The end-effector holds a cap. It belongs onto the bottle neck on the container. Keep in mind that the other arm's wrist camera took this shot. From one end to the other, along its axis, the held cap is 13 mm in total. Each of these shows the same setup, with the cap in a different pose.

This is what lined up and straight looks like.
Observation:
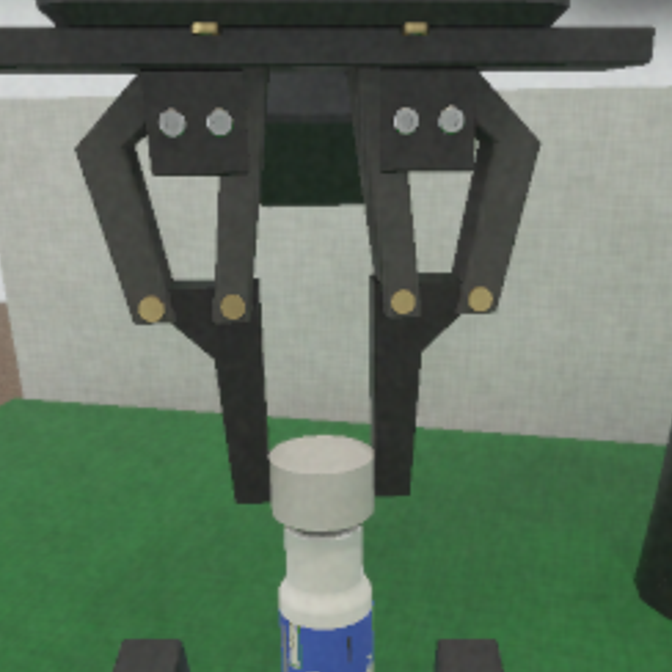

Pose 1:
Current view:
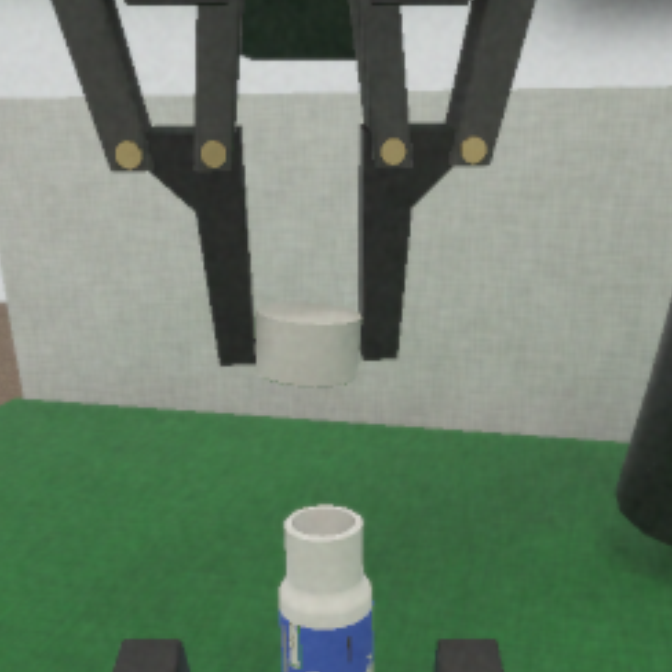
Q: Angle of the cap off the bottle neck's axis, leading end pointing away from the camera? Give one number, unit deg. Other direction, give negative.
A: 0
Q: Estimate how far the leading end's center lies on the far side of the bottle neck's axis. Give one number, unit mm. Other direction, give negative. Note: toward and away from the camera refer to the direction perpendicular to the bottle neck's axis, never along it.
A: +10
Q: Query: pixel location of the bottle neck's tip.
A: (323, 521)
